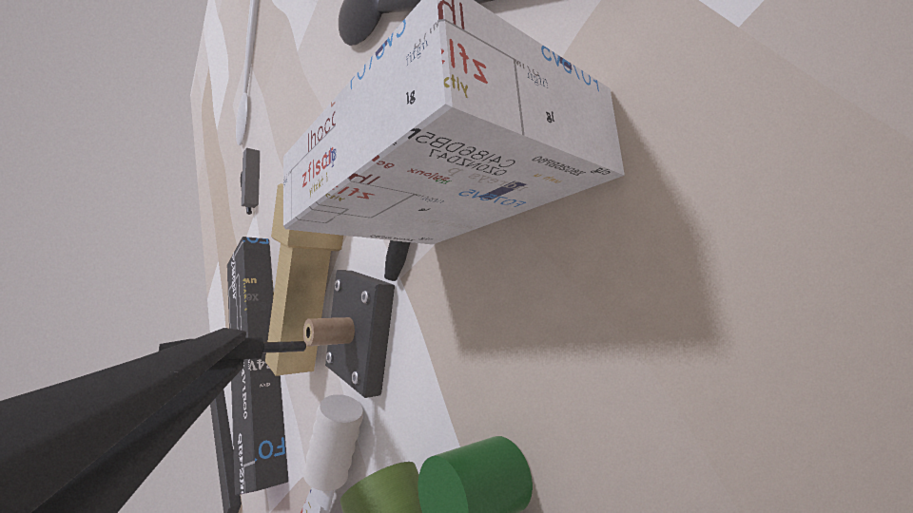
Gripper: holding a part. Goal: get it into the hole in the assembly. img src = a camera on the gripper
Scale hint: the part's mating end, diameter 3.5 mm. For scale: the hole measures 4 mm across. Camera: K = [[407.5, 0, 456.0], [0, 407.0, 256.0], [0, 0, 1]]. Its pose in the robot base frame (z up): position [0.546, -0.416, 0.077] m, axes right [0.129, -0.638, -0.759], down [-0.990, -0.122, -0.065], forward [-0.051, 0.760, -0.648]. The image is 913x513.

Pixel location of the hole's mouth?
(308, 332)

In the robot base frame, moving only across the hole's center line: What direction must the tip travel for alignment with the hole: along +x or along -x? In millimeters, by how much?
4.2 mm +x

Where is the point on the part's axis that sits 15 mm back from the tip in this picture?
(257, 347)

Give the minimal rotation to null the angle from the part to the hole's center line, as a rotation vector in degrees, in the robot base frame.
[3, -1, 0]

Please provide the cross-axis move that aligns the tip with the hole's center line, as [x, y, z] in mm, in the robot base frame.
[4.2, 1.6, 0.0]

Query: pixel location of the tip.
(305, 346)

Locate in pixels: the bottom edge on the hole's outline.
(308, 338)

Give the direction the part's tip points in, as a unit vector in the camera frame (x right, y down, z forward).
[0.79, 0.09, 0.60]

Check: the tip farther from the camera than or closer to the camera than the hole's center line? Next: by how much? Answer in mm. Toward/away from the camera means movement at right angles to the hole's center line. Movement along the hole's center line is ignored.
0.3 mm closer

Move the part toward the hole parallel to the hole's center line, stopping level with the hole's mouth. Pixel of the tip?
(308, 345)

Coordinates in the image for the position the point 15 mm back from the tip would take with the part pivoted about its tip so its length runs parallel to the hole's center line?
(257, 349)

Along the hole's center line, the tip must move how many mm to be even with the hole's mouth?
1.2 mm

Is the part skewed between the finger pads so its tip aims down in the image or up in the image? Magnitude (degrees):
3.7° down

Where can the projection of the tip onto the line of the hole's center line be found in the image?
(304, 332)
